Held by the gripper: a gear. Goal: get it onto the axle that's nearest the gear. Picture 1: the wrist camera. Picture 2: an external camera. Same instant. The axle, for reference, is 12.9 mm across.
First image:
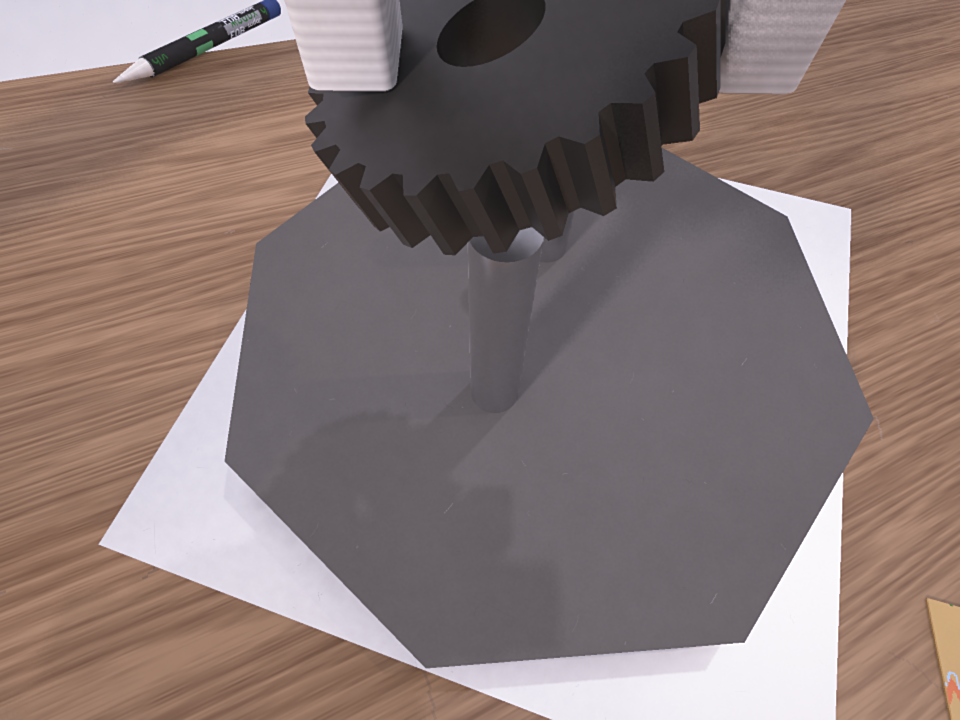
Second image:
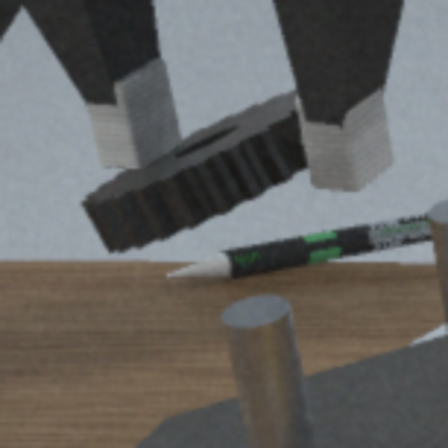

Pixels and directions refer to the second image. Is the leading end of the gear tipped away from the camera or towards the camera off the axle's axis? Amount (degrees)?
Towards, 14°
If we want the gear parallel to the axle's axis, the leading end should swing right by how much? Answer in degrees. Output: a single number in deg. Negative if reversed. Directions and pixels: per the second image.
-16
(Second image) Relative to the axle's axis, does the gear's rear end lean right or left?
Left
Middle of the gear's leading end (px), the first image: (515, 97)
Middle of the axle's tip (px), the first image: (505, 231)
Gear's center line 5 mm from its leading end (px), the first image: (503, 63)
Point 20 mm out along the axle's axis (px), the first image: (512, 133)
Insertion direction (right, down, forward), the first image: [-0.01, 0.47, 0.88]
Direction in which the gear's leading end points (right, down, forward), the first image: [0.35, 0.45, 0.82]
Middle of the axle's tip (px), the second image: (255, 311)
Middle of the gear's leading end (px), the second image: (231, 189)
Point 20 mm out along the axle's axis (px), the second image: (236, 216)
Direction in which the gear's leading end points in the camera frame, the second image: [0.41, 0.88, 0.25]
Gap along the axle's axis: 25.5 mm
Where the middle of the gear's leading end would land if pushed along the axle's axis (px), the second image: (256, 311)
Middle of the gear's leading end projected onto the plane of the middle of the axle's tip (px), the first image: (506, 231)
